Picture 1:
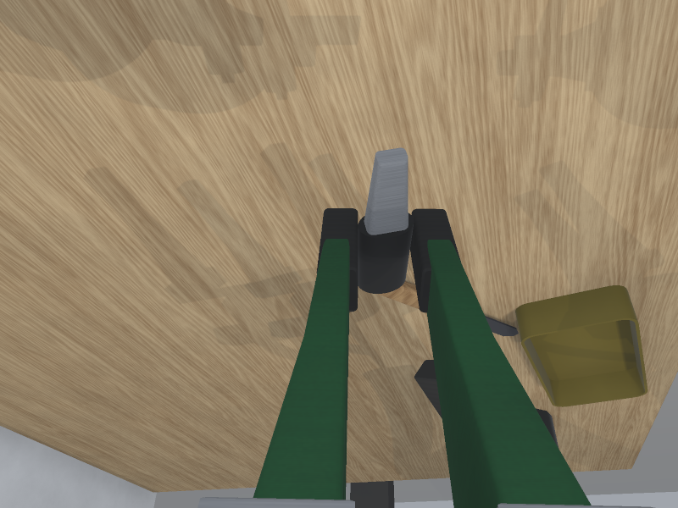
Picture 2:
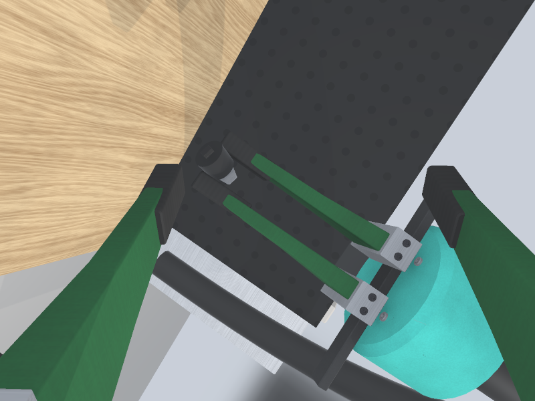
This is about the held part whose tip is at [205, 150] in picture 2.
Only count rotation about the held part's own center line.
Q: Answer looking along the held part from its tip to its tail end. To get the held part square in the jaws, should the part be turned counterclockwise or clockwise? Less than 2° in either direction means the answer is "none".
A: Counterclockwise
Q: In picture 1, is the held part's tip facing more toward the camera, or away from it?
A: Away
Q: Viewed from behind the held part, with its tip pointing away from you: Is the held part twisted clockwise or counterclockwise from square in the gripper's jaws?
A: Counterclockwise
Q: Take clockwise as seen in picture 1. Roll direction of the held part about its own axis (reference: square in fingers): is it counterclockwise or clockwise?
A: Counterclockwise
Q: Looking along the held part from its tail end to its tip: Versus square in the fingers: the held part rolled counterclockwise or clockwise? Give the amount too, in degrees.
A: Counterclockwise, 13°
